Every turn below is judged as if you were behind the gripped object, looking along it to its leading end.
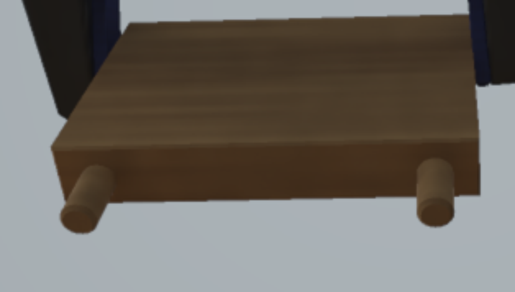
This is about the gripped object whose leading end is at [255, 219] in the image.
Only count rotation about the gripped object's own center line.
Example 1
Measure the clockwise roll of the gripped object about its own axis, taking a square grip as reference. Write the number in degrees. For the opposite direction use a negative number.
-4
